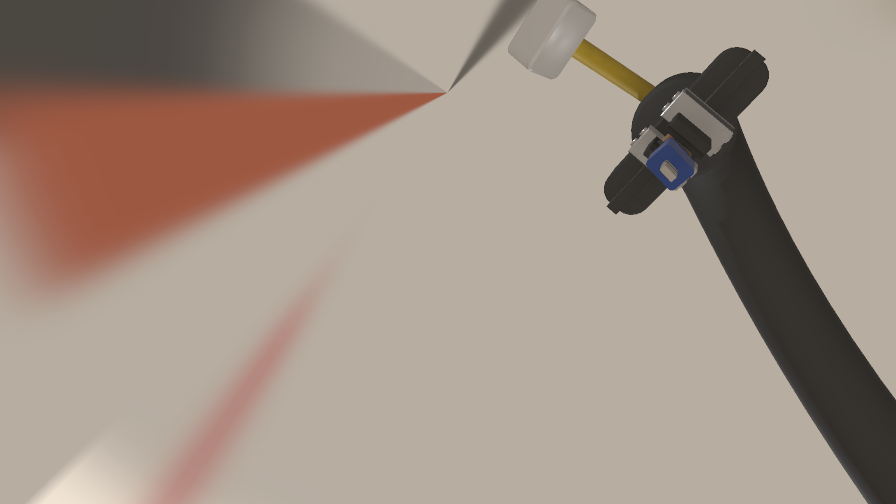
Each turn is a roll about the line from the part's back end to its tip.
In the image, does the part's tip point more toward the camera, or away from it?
toward
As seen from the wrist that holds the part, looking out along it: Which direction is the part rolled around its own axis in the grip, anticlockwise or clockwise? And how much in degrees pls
6.2° anticlockwise
